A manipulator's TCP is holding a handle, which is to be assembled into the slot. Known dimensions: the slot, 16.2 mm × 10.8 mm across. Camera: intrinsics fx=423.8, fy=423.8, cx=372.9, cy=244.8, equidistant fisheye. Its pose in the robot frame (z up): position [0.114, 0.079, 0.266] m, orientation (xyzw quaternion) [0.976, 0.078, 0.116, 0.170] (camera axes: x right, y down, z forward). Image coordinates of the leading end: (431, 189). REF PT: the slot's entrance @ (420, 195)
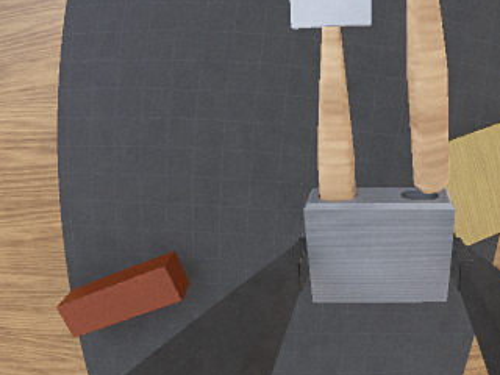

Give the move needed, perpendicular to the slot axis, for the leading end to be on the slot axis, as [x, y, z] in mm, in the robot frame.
[-4.6, -1.0, -1.0]

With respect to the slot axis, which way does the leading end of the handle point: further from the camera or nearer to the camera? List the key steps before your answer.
If it were straight, the handle would be seen about 69° from end-on
It's seen about 58° from end-on
Its rear end leans 69 - 58 = 11° nearer to the camera, so its leading end points further from the camera
Final answer: further

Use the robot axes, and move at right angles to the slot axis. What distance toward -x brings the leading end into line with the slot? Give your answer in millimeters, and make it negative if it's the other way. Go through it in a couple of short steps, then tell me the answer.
Move to the right ≈ -4.8 mm, along [0.93, 0.18, 0.32]
Move further from the camera ≈ -0.6 mm, along [0.29, 0.20, -0.94]
x: -4.8 × 0.93 + -0.6 × 0.29 = -4.6 mm
Final answer: 4.6

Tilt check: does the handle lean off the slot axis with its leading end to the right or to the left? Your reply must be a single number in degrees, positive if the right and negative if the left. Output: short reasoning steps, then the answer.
Leading end at (431, 189)
50 mm back along its center line: (427, 74)
If it were straight, that would be at (436, 69)
The difference has a component of 8.6 px to the left
At about 2.69 px/mm, that's 8.6 / 2.69 = 3.2 mm
Its rear end leans asin(3.2 / 50) = 4° that way, so its leading end points to the right
Final answer: 4

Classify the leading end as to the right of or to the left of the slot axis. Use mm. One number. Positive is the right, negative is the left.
4.8

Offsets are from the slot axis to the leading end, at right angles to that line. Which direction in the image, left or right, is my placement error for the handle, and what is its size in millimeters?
Right, 4.8 mm

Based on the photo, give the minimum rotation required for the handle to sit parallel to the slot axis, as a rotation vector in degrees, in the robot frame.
[-9, -1, -7]
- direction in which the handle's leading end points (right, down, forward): [0.10, 0.77, 0.63]
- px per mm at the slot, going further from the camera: 0.9
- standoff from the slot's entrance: 2.6 mm
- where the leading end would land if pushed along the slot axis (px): (431, 195)
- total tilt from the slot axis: 12°
